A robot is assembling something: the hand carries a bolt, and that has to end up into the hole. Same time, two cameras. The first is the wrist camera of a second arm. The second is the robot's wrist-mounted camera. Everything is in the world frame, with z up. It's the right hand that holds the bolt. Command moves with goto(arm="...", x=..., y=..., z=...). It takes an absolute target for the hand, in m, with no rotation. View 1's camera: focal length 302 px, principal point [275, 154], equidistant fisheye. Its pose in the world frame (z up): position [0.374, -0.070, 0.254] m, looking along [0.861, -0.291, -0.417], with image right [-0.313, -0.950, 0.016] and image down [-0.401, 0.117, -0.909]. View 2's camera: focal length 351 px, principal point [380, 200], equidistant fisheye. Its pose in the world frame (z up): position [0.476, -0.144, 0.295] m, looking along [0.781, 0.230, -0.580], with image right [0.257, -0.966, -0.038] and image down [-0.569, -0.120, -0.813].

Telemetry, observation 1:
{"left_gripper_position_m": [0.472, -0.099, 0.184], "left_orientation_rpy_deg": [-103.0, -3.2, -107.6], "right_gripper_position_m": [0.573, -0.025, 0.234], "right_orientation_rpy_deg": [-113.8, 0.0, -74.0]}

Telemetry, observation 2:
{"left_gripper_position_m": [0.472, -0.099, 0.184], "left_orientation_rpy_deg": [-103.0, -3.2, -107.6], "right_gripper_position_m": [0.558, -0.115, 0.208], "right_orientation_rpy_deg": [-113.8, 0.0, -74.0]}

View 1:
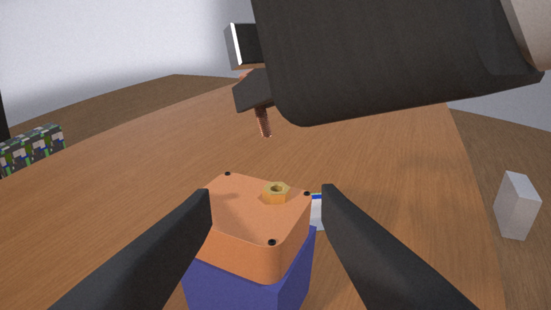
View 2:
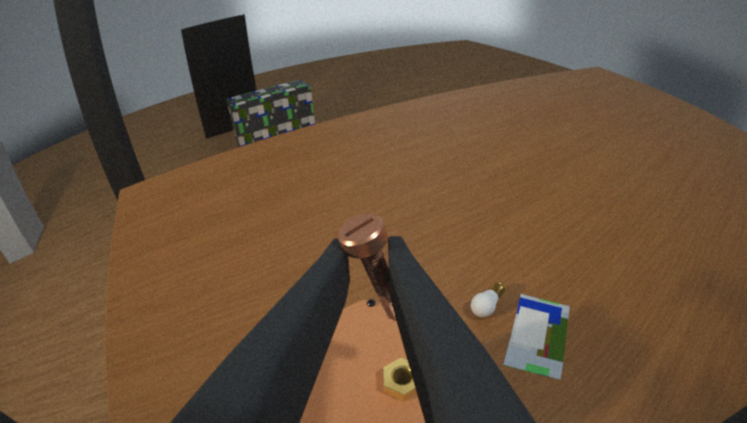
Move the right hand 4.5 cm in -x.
goto(arm="right", x=0.513, y=-0.115, z=0.208)
